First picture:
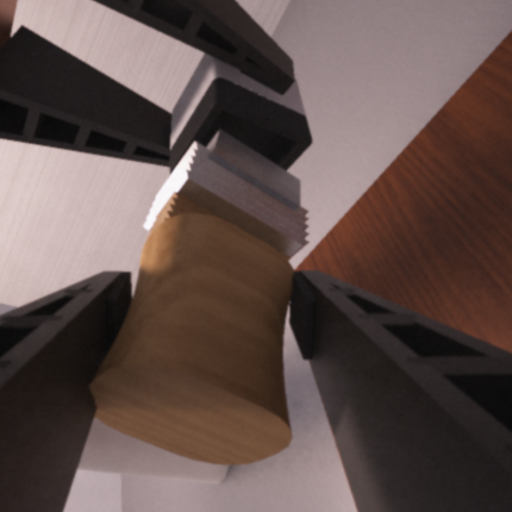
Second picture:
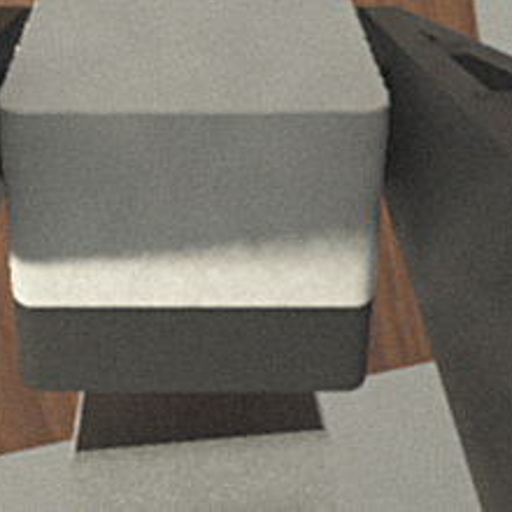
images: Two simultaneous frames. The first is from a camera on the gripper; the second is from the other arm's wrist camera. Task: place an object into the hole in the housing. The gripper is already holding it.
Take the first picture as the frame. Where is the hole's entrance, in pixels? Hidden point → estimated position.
(239, 158)
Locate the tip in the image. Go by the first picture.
(235, 183)
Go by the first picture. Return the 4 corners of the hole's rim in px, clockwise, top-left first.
(222, 110), (301, 143), (252, 197), (180, 172)
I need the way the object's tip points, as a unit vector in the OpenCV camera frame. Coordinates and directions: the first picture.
[0.14, -0.64, 0.76]
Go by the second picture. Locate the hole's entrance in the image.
(193, 262)
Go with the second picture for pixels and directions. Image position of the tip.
(195, 362)
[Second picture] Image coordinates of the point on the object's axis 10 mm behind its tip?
(201, 452)
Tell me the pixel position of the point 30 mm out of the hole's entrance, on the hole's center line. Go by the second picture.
(193, 472)
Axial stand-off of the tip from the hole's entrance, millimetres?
11 mm
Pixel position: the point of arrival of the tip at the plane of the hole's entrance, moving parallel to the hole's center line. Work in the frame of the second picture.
(195, 279)
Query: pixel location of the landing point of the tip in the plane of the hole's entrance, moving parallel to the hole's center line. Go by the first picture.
(232, 155)
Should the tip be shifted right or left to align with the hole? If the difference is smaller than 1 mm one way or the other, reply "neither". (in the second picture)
neither
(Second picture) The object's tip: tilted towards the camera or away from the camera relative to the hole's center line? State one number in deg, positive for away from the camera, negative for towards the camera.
15
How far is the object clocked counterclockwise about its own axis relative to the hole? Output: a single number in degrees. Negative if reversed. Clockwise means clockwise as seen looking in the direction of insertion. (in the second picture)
-2
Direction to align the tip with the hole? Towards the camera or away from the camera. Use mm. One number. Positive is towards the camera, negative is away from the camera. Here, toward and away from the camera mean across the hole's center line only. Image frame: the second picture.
-2
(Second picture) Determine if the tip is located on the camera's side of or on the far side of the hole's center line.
camera's side
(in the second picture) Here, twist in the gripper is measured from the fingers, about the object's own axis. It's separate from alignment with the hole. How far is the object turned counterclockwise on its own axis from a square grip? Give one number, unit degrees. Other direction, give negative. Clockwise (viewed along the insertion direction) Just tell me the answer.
-31
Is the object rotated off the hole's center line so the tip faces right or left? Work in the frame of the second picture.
left
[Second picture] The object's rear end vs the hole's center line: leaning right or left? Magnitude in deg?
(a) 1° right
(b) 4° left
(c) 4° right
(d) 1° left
c
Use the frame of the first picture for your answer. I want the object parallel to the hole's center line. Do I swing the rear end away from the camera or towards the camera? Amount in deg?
12° away
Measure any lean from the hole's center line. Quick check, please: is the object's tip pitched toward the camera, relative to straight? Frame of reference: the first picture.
No
